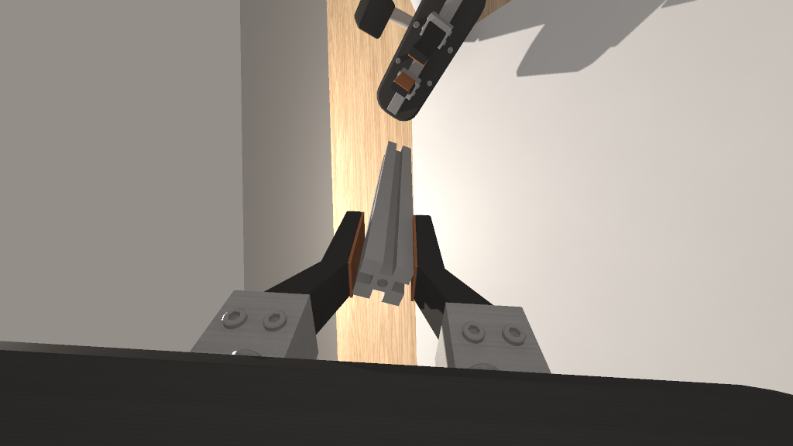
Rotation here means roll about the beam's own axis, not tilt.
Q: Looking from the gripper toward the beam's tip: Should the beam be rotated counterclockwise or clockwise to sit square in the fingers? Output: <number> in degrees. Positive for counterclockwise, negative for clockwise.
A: 15.3
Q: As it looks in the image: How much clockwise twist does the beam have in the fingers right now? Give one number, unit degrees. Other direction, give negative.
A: 15.3
